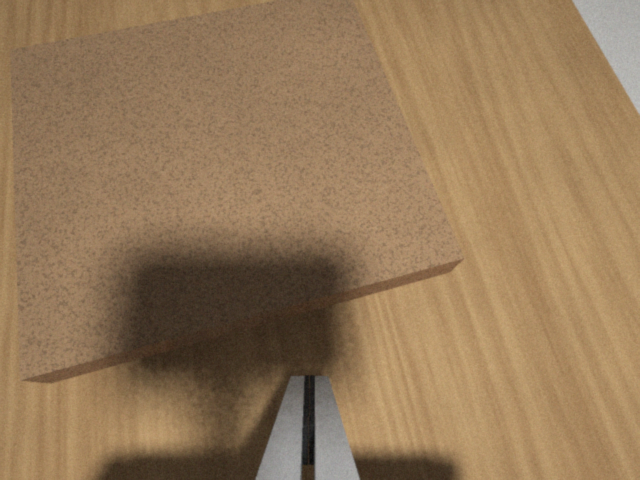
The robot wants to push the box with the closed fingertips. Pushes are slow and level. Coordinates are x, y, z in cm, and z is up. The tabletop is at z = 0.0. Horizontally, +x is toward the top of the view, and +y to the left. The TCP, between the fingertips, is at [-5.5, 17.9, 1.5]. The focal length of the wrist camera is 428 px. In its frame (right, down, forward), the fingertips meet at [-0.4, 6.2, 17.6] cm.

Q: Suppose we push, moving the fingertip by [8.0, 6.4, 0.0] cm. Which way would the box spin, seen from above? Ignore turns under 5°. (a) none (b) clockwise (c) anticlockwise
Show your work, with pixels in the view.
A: The push goes from [309, 391] to [176, 213].
In the view, it goes mostly up.
The center of mass is at [220, 156]. Projected to the push's height, it's at [219, 152].
The push's line passes left of the center of mass.
Pushing up, left of the center of mass, turns it clockwise.
Answer: b
